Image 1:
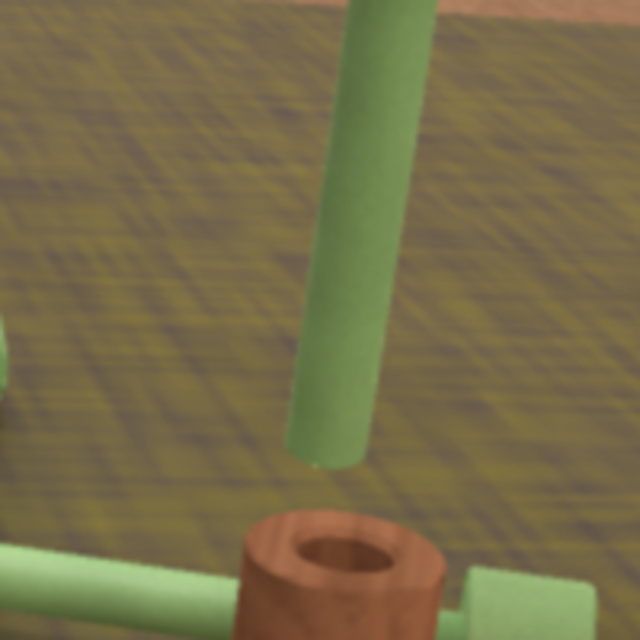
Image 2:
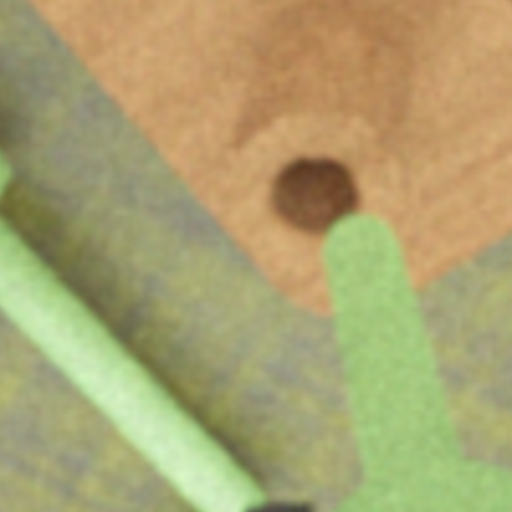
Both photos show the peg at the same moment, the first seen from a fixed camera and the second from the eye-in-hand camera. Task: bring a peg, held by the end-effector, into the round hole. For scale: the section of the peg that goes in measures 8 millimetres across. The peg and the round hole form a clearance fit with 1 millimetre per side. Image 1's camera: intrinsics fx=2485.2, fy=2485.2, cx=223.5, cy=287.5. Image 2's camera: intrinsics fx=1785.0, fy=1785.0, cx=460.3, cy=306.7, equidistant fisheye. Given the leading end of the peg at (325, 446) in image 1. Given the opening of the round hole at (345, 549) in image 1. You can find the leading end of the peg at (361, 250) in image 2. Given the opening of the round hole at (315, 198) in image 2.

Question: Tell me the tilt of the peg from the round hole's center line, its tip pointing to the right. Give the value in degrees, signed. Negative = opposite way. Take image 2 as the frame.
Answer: -6
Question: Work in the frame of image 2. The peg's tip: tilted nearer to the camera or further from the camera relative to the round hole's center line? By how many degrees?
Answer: 7° further
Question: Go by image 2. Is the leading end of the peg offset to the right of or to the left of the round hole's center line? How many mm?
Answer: 5.5 mm right
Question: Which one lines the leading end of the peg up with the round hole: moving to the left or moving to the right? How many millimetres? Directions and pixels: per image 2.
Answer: 5.5 mm left
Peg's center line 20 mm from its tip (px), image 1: (352, 264)
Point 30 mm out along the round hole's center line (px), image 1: (386, 265)
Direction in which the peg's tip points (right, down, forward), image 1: [-0.11, 0.89, 0.45]
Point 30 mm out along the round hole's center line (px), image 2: (297, 336)
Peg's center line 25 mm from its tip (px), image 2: (384, 348)
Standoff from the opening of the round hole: 12.1 mm
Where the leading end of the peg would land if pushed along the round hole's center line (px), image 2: (365, 199)
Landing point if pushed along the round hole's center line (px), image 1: (309, 560)
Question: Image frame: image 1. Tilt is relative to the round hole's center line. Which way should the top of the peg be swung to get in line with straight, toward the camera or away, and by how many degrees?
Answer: Away from the camera, 10°
